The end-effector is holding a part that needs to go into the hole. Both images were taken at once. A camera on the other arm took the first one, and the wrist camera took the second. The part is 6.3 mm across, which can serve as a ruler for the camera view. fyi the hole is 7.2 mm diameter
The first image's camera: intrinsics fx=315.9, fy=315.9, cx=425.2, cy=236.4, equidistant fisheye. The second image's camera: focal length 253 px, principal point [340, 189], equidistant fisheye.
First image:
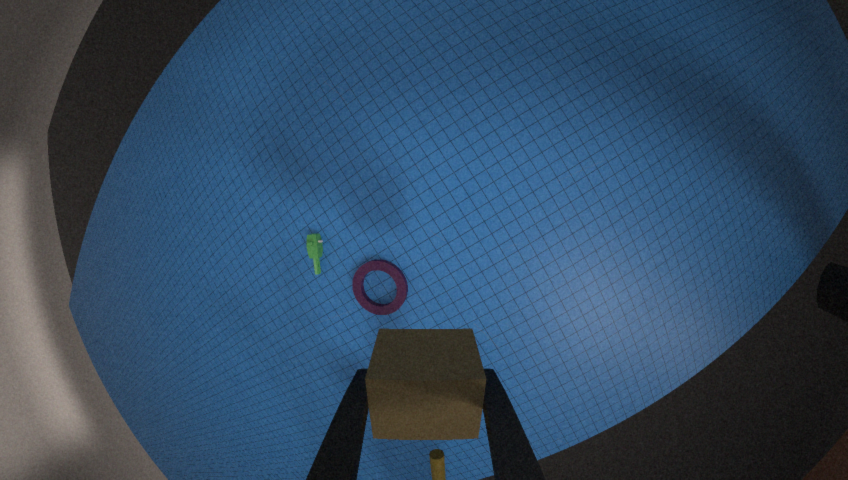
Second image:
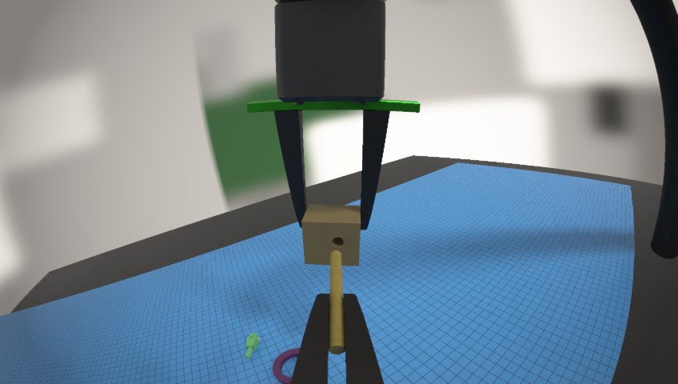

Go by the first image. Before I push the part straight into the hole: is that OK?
No. Swing the part's tail end 4 degrees to the left, pivoting on its tip. Shift the part 4 mm further from the camera. Then guide it straight in.

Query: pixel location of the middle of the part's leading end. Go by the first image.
[436, 454]

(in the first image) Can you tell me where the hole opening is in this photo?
[437, 413]

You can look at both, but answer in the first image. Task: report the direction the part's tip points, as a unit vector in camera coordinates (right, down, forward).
[-0.07, -0.98, -0.21]

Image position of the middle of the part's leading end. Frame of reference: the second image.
[335, 254]

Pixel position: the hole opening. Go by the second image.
[337, 242]

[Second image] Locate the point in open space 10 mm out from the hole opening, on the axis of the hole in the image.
[337, 250]

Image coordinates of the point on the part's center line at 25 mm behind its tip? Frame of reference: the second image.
[336, 283]

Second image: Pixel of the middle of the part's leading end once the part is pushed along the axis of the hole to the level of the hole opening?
[338, 236]

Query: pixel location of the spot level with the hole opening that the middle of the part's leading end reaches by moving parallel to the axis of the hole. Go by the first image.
[437, 421]

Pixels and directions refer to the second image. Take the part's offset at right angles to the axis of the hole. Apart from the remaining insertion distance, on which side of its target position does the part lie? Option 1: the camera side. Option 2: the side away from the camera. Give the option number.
1

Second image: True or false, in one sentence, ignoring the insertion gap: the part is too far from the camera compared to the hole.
False, it is not too far from the camera.
